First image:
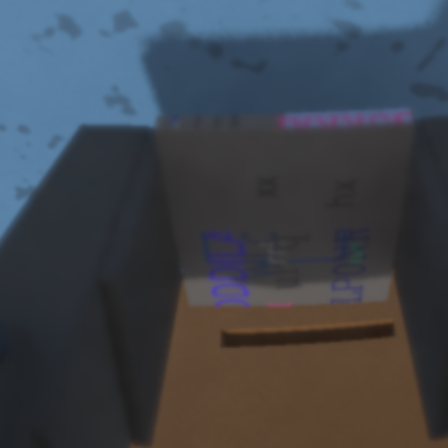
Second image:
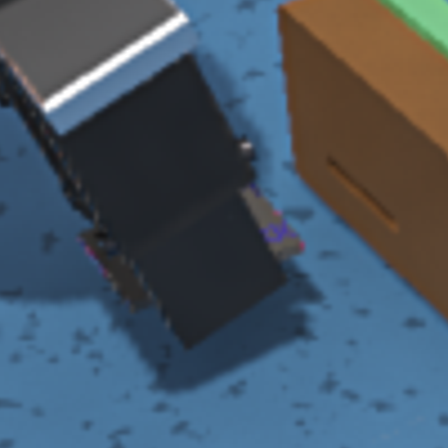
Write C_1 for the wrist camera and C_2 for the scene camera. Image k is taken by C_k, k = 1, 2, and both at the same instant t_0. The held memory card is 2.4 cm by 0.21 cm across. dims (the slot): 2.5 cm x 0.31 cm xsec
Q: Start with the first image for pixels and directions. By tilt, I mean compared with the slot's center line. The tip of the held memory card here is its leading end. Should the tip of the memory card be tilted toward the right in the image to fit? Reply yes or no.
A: yes
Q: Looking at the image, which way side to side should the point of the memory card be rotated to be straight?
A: Right
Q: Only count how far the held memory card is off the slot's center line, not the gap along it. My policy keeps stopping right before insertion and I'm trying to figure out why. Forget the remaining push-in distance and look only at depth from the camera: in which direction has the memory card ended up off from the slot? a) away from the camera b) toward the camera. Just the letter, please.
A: b
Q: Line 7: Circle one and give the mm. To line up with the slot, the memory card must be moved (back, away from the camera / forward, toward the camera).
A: Back, away from the camera, 3.8 mm
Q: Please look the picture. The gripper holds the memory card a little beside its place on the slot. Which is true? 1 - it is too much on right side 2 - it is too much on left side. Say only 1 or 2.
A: 2
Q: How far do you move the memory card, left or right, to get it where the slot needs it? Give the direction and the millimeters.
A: 1.9 mm right
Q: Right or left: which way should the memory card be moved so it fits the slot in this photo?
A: right
